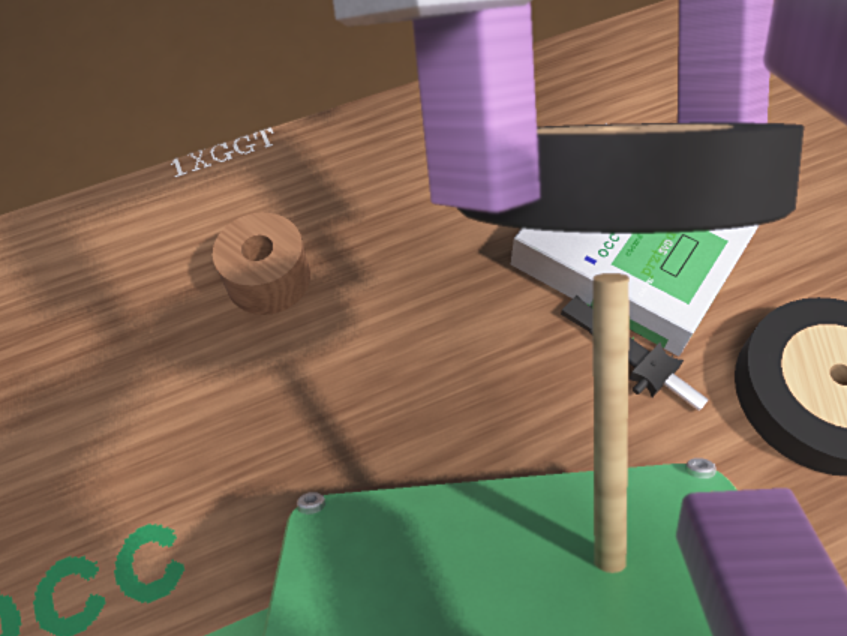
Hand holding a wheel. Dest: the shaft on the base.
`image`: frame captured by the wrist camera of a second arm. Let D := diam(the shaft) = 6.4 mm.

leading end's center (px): x=616, y=208
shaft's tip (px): x=610, y=277
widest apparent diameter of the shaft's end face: 36 px
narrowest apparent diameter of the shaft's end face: 10 px
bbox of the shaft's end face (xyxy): [592, 272, 629, 282]
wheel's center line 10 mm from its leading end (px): x=619, y=148
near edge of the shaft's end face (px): x=610, y=282
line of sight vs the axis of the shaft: 74°
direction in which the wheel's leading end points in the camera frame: [0.03, 0.96, 0.26]
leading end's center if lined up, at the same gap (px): x=611, y=205
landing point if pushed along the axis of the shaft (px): x=616, y=280

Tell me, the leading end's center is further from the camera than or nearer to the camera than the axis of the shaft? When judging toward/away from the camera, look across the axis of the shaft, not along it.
nearer

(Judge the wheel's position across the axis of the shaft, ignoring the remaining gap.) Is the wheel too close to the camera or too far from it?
Too close

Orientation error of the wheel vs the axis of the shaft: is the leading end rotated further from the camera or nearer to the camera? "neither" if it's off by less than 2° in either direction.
nearer

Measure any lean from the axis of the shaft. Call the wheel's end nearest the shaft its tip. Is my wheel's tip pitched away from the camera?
No.

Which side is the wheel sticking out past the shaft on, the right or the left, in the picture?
right

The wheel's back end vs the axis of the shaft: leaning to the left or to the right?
right
